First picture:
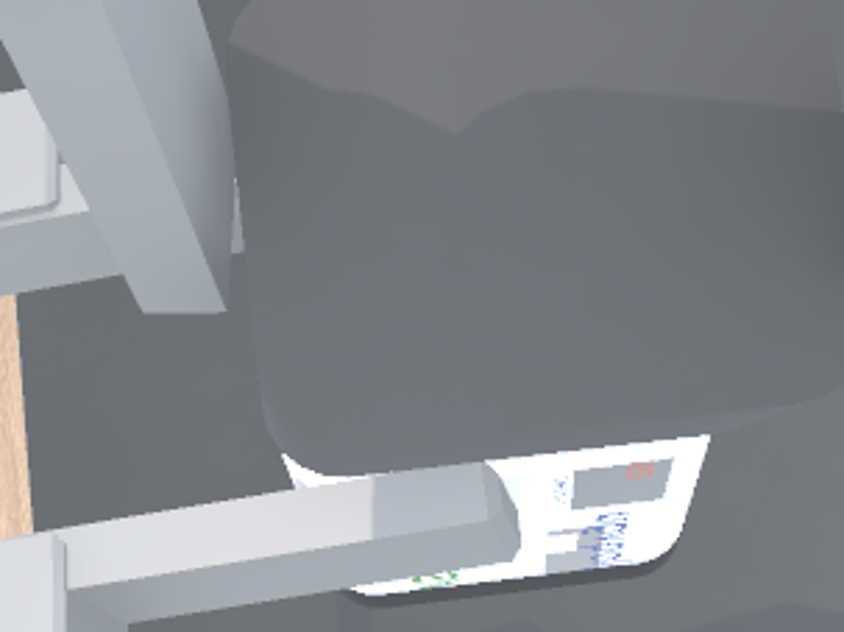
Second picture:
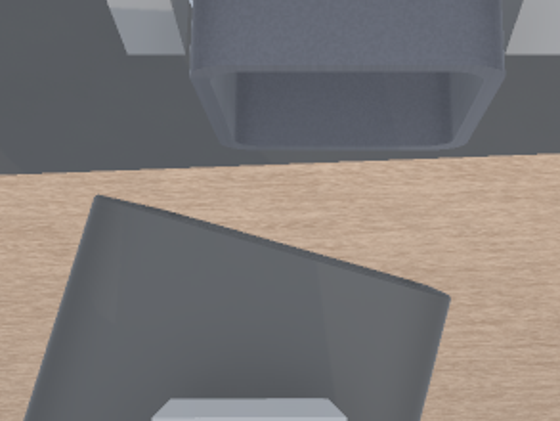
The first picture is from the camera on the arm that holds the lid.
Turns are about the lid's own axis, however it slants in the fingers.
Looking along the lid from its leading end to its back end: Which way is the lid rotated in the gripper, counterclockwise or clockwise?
Clockwise
